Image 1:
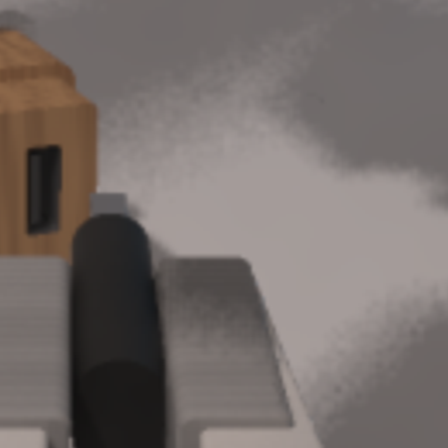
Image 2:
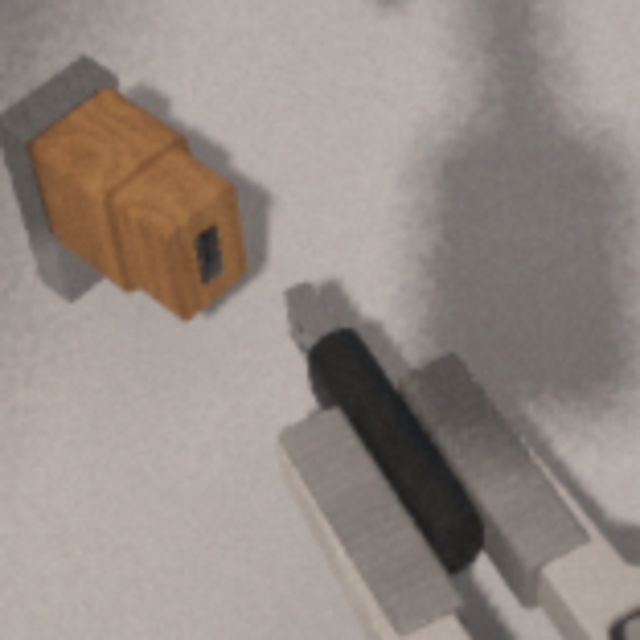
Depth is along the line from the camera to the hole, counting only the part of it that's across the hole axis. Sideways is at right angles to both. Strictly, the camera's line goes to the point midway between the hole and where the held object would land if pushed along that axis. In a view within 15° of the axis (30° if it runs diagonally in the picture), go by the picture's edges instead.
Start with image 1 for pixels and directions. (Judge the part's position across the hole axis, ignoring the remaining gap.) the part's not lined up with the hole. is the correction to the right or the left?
to the left
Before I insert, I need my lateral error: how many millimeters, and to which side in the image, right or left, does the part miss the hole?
1.4 mm, right
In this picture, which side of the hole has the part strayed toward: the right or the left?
It has strayed toward the right.
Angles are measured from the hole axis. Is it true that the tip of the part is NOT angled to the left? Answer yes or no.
yes
